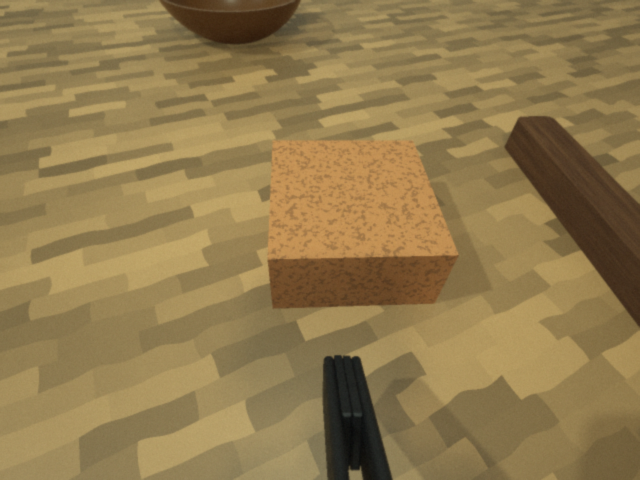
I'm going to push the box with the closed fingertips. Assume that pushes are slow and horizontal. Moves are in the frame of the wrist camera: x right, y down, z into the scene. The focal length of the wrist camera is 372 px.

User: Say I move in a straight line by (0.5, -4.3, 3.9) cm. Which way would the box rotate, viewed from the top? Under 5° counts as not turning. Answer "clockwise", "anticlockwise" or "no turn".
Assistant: no turn

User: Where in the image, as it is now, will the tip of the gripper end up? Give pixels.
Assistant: (348, 240)

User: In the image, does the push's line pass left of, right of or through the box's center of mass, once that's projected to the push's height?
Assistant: Through it
